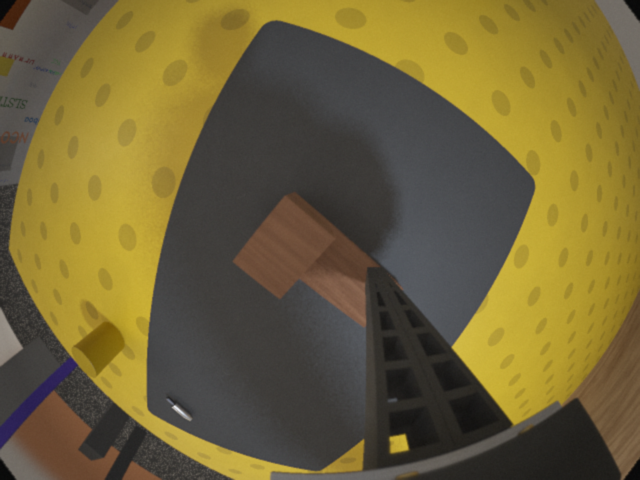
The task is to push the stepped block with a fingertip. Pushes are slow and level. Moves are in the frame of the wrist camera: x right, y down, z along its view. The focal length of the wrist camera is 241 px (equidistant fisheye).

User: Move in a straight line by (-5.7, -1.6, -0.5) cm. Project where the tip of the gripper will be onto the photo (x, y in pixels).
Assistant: (276, 250)

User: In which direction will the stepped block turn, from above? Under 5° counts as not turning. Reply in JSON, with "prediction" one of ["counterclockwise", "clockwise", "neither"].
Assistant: {"prediction": "clockwise"}

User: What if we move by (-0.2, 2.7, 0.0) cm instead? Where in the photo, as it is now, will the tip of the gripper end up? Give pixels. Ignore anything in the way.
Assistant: (368, 318)

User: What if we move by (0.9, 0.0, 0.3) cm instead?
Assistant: (386, 275)
